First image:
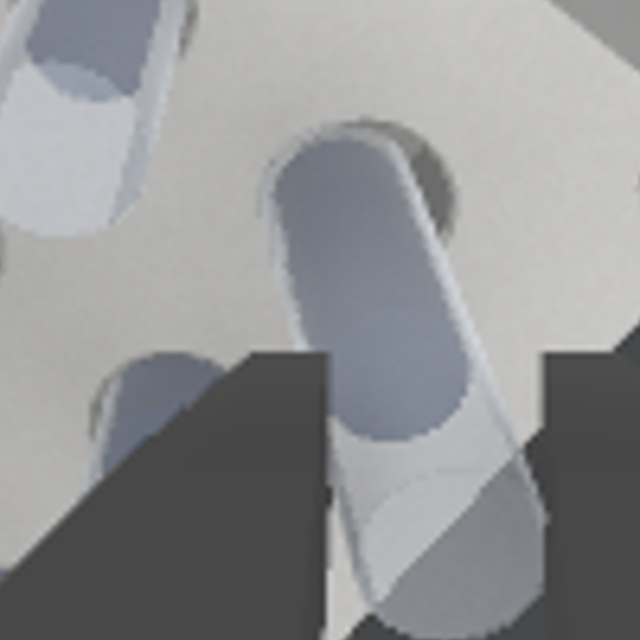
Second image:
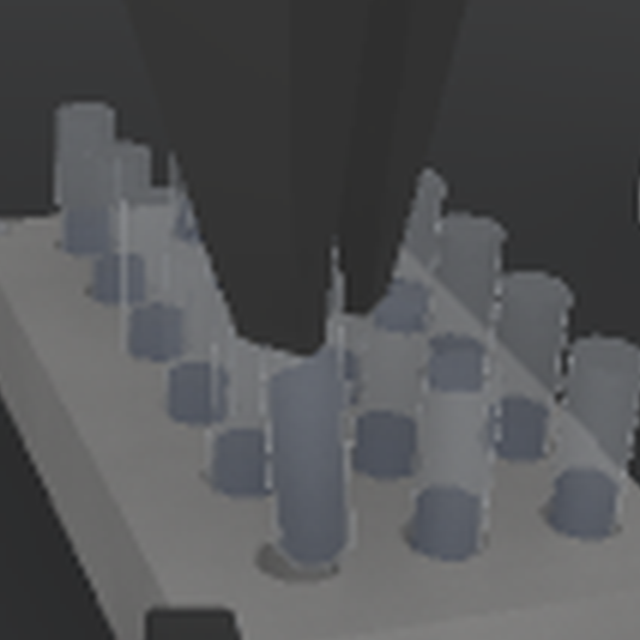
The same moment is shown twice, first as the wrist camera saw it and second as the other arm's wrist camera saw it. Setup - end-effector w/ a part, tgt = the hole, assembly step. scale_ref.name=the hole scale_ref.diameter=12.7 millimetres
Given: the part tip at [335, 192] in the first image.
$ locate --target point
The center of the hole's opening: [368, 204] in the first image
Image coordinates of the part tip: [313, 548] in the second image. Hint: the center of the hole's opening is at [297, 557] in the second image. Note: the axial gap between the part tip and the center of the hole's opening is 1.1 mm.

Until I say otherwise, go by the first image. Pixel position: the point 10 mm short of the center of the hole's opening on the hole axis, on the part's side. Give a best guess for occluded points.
[365, 255]
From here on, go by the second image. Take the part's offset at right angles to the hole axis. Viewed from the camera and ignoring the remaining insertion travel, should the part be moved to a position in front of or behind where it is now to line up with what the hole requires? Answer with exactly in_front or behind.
in_front
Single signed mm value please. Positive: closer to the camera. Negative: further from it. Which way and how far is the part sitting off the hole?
-1.5
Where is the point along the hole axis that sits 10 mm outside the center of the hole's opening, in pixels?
[301, 502]
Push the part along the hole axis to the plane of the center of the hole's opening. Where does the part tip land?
[313, 553]
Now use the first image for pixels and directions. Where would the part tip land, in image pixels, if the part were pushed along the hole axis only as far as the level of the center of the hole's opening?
[336, 186]
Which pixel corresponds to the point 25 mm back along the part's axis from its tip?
[383, 339]
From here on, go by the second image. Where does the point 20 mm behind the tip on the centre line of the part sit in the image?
[307, 443]
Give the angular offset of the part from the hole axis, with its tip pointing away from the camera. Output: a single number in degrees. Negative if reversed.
7
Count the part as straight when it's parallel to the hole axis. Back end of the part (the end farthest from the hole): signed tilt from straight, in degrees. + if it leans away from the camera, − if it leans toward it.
-7°
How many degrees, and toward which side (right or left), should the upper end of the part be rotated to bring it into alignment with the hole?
6° to the right
